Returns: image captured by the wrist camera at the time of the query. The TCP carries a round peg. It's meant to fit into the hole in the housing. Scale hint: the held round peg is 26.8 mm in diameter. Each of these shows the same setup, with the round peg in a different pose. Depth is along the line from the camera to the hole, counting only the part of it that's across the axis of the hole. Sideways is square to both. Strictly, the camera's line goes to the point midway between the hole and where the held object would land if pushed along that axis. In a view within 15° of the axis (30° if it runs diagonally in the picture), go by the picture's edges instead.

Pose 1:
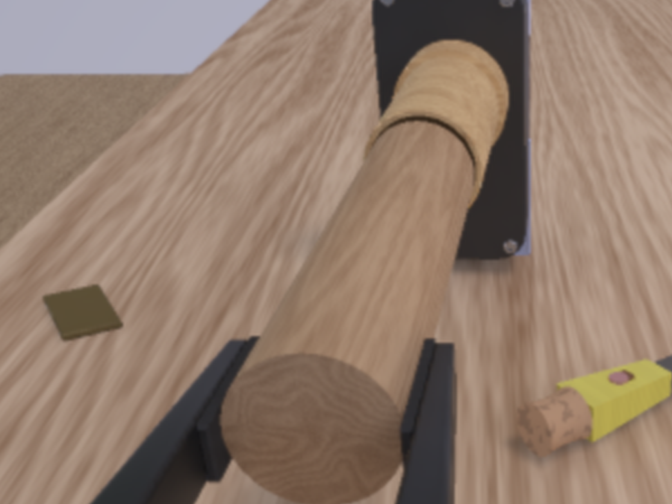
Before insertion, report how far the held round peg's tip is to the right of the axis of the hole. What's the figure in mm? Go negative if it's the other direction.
+0.1
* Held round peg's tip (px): (420, 174)
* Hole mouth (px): (422, 169)
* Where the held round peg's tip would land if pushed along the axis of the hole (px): (422, 170)

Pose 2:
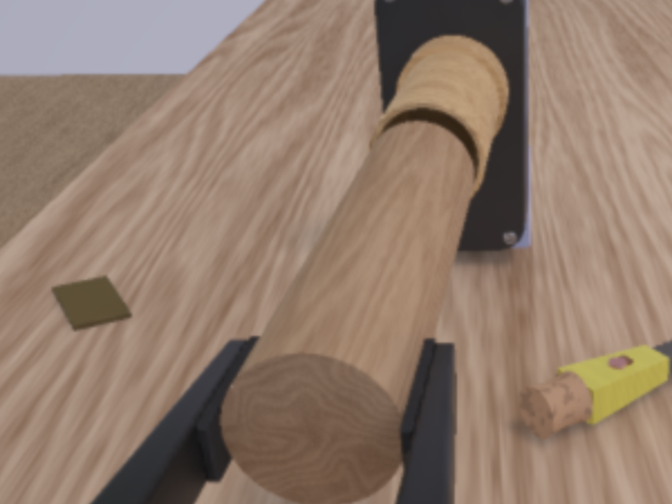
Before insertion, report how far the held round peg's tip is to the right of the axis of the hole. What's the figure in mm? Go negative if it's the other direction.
0.0
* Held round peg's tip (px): (420, 174)
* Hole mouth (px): (426, 160)
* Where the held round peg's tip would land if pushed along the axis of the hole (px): (426, 160)
